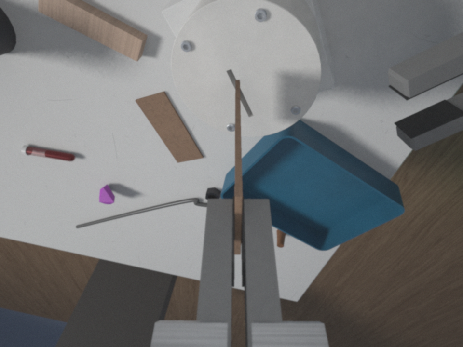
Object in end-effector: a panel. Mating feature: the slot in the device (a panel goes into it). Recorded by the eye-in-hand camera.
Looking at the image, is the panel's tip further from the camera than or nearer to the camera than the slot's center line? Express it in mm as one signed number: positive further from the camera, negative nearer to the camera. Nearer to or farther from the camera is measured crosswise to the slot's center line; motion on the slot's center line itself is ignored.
-2.7
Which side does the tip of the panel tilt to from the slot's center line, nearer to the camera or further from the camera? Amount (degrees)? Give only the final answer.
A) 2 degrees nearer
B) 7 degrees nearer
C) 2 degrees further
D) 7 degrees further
D
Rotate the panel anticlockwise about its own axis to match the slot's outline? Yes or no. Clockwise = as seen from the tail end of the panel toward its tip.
Yes
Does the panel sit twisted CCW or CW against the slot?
It sits twisted 25° CW.
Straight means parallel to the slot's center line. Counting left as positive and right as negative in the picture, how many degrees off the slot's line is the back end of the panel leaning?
-8°
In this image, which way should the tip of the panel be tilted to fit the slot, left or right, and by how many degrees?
Right, 8 degrees
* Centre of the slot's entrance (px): [240, 94]
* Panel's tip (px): [237, 107]
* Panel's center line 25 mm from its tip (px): [237, 129]
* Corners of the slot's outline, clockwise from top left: [226, 70], [231, 69], [253, 115], [248, 117]
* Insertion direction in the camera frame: [0.17, -0.72, 0.68]
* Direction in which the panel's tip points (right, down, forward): [0.01, -0.67, 0.74]
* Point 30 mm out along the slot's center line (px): [233, 121]
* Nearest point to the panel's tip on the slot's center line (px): [236, 110]
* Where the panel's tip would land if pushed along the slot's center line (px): [241, 91]
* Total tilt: 10 degrees
